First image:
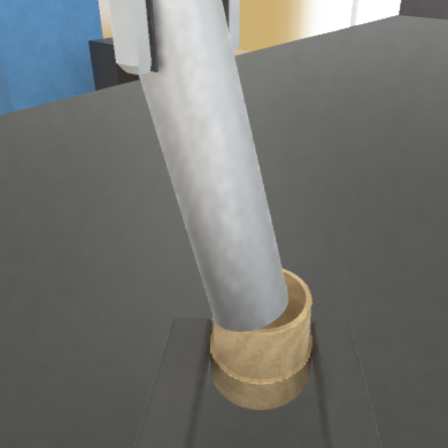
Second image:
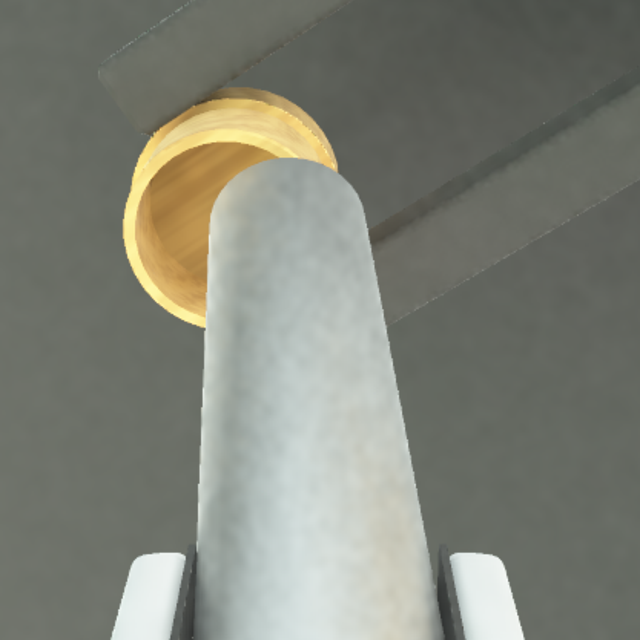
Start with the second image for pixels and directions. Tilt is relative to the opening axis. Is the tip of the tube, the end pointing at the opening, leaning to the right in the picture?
No
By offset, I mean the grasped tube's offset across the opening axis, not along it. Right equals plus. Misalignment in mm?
8.3 mm
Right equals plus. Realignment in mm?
-8.3 mm
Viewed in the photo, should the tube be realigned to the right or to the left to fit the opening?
Left
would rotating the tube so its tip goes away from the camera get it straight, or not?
yes
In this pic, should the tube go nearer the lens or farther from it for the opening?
Farther
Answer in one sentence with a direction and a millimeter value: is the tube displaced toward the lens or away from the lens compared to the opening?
It is displaced 3.5 mm toward the lens.
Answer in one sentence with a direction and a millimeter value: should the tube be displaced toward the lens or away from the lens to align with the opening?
It should be displaced 3.5 mm away from the lens.
